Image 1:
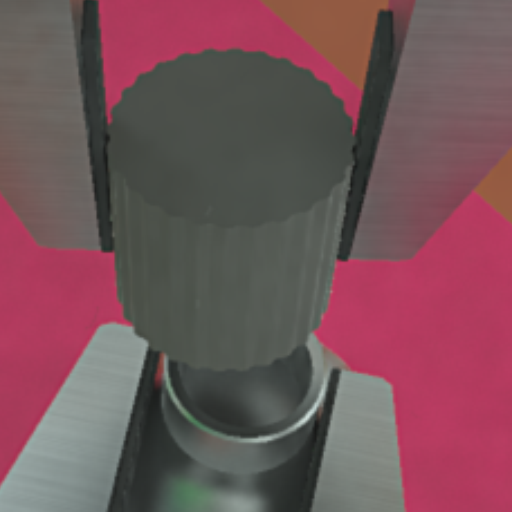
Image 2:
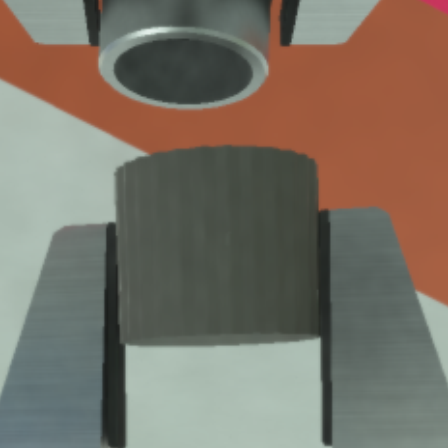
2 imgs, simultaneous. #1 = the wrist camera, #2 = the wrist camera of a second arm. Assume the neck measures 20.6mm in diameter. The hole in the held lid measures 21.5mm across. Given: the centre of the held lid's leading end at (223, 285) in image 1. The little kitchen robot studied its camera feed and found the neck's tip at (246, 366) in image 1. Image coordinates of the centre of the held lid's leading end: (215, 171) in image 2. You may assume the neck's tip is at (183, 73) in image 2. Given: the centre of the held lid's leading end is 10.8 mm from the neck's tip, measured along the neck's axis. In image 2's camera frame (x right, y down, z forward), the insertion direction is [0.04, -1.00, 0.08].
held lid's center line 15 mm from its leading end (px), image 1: (228, 181)
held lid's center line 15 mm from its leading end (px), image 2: (218, 293)
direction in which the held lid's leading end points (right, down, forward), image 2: [-0.03, -1.00, -0.06]
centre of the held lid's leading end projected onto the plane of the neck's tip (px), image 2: (219, 86)
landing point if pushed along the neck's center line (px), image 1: (216, 337)
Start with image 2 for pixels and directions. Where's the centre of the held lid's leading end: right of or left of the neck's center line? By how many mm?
4 mm right
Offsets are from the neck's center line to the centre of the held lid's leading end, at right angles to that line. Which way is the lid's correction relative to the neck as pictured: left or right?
Left
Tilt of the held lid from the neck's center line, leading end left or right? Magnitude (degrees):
4° left
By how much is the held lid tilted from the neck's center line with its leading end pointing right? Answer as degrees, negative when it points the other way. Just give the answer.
-4
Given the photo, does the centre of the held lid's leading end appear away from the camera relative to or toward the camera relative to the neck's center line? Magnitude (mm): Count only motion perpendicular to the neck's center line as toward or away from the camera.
3 mm away
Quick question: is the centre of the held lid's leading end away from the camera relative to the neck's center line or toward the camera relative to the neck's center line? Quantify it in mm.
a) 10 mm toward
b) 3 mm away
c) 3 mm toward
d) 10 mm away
b
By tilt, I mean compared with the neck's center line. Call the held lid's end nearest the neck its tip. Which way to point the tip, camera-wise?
Away from the camera.
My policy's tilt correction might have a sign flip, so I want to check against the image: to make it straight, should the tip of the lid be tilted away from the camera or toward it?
The tip should be tilted away from the camera.
